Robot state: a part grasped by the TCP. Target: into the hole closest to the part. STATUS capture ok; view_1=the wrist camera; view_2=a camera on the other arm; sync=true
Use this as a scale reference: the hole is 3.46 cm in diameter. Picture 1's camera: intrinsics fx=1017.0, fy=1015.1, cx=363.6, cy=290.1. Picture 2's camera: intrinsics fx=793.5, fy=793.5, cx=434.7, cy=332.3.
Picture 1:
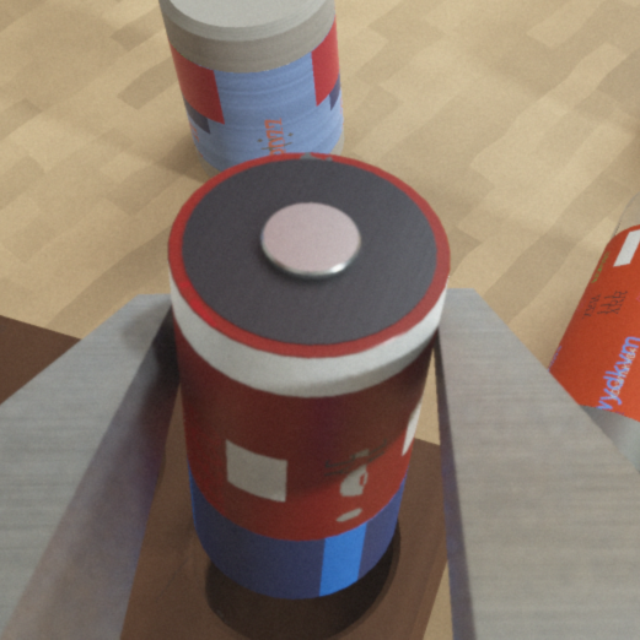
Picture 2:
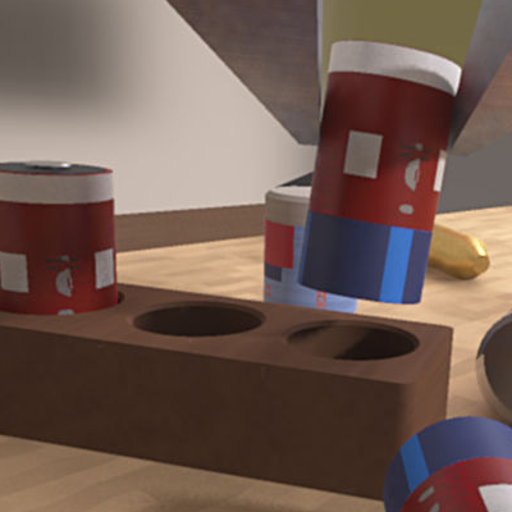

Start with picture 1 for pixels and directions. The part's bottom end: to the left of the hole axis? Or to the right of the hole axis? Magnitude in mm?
Right, 2.1 mm
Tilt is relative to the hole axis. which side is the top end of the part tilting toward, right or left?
right
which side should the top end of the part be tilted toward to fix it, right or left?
left
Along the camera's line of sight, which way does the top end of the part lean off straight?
Away from the camera
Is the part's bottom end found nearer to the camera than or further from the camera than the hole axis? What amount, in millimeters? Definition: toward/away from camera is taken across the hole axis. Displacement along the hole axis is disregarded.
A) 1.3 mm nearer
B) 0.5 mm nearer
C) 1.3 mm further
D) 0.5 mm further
C
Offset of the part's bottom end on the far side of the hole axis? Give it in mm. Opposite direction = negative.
+1.3
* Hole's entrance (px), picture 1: [292, 540]
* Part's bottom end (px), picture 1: [295, 503]
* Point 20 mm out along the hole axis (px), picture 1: [280, 494]
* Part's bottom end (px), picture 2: [359, 292]
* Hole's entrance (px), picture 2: [350, 338]
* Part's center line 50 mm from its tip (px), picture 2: [390, 101]
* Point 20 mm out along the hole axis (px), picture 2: [354, 265]
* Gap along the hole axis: 12.2 mm
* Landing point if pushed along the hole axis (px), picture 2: [357, 336]
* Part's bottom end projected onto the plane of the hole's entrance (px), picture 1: [302, 530]
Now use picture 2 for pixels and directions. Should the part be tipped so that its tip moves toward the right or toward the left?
Its tip should move toward the right.
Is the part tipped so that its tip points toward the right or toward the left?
Its tip points toward the left.
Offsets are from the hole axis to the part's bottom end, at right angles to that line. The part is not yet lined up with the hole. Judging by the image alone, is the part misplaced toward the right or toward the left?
Toward the right
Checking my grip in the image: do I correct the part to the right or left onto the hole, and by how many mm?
Left, 1.6 mm
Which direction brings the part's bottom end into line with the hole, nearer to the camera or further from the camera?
Nearer
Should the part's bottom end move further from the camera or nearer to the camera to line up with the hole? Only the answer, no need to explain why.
Nearer
